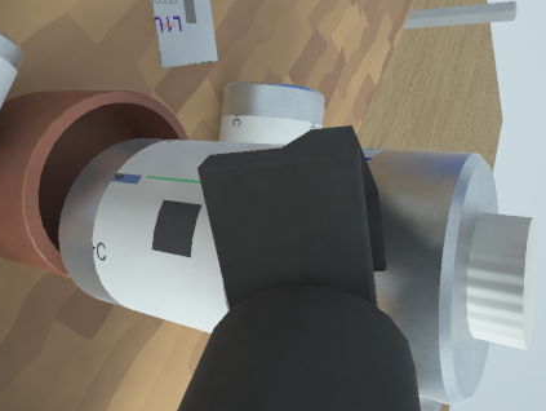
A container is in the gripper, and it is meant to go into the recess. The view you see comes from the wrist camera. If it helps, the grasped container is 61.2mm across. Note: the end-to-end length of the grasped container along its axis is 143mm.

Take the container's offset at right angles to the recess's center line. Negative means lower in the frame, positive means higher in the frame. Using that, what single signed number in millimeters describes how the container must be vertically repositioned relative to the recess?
+11.4 mm

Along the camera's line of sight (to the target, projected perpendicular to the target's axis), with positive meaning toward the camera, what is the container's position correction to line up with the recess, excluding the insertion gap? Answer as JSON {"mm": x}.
{"mm": 7.3}
